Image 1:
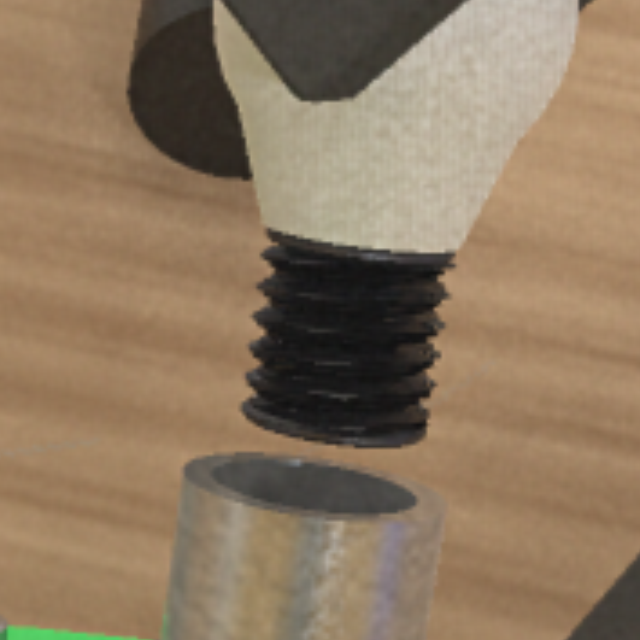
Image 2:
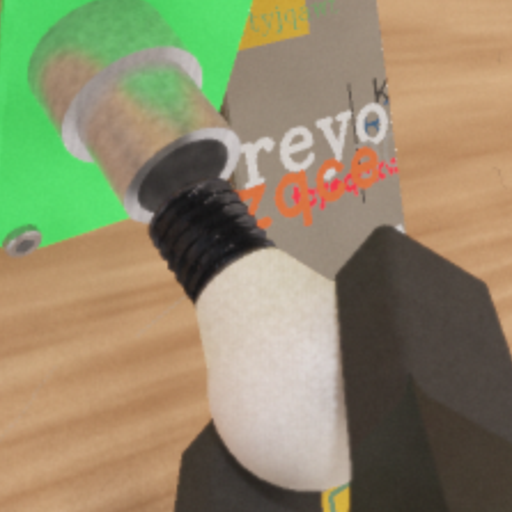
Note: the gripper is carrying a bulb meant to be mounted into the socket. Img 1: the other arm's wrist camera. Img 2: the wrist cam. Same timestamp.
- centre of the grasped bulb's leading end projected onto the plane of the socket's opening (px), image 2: [175, 189]
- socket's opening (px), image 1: [314, 486]
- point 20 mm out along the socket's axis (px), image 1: [361, 160]
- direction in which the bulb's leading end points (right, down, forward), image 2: [-0.56, -0.64, 0.53]
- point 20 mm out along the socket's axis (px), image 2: [273, 302]
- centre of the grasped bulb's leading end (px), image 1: [332, 426]
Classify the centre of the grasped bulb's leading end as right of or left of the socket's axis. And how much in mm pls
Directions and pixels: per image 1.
1 mm right
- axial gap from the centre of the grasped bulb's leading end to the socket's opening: 3 mm
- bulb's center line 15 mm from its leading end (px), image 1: [368, 185]
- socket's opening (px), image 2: [184, 176]
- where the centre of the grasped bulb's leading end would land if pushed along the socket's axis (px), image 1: [324, 479]
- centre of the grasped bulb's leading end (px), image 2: [188, 209]
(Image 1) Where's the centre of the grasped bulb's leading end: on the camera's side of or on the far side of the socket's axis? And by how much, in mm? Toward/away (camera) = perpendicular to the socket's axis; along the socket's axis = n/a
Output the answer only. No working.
2 mm to the far side
